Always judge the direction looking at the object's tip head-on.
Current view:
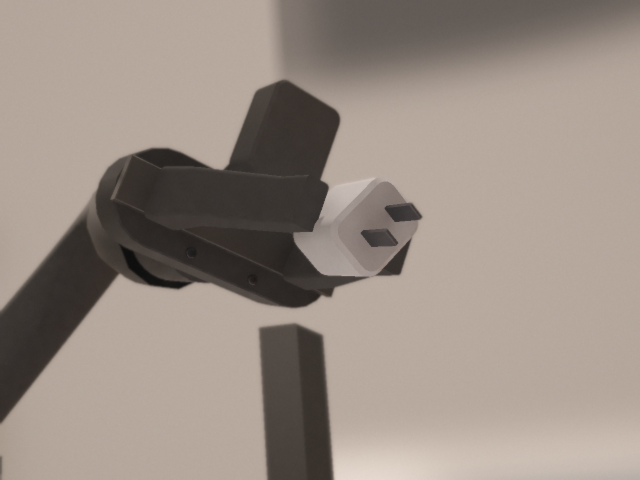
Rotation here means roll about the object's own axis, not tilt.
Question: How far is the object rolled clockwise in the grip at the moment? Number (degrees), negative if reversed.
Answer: 25
